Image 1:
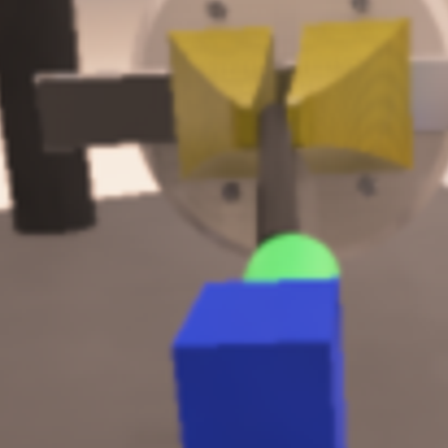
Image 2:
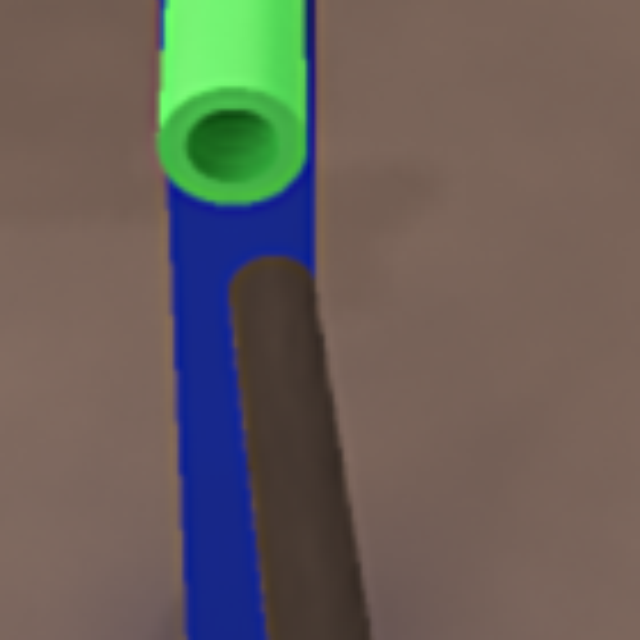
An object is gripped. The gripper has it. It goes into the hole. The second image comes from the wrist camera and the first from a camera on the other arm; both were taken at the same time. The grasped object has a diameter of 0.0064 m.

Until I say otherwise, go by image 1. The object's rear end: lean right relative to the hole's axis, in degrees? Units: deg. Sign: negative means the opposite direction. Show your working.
Tip at (279, 254)
50 mm back along its center line: (276, 174)
If it were straight, that would be at (301, 191)
The difference has a component of 24.6 px left
At about 5.71 px/mm, that's 24.6 / 5.71 = 4.3 mm
Its rear end leans asin(4.3 / 50) = 5° that way, so its tip points right
Answer: -5
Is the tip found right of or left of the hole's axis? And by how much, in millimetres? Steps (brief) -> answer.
Tip at (279, 254), hole at (293, 282)
Gap along the axis ≈ 16.6 mm
Pushed straight in, it lands at (269, 283)
Its miss has a component of 24.0 px left
Scale that way ≈ 7.92 px/mm
Offset = 24.0 / 7.92 = 3.0 mm
Answer: 3.0 mm left
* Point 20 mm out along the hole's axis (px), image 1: (302, 247)
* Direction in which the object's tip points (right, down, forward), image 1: [0.03, 0.47, -0.88]
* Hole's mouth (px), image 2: (232, 146)
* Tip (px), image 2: (272, 290)
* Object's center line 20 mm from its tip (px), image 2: (298, 481)
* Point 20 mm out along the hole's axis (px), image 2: (230, 322)
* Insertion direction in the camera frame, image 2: [-0.02, -0.50, 0.86]
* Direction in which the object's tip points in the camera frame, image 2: [-0.10, -0.44, 0.89]
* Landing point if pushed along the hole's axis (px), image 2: (271, 146)
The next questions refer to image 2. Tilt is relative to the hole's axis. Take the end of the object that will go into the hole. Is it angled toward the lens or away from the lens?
Away from the lens
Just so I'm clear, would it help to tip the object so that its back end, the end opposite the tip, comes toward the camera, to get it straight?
No
